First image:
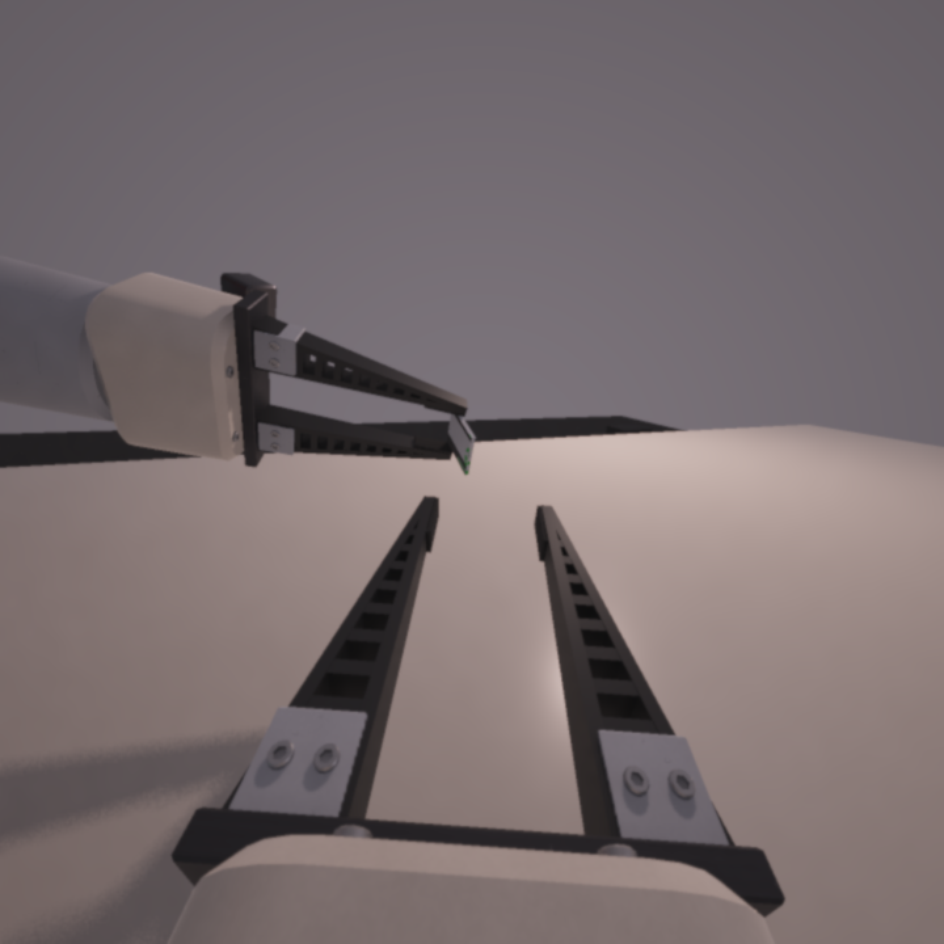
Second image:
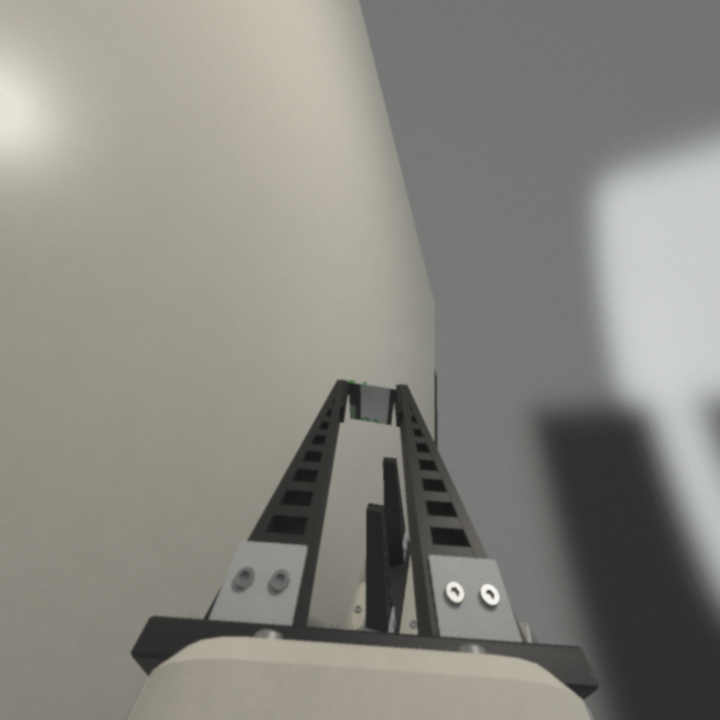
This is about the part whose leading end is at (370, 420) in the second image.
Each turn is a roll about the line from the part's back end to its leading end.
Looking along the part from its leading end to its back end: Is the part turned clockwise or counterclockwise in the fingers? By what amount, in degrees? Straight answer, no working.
8° counterclockwise
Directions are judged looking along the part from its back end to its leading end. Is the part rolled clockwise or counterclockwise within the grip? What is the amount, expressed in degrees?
8° clockwise
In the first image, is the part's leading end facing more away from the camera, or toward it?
Toward
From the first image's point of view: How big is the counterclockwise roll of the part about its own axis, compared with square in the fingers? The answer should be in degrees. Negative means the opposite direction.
8
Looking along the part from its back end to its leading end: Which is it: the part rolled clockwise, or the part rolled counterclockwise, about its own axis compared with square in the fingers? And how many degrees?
8° clockwise
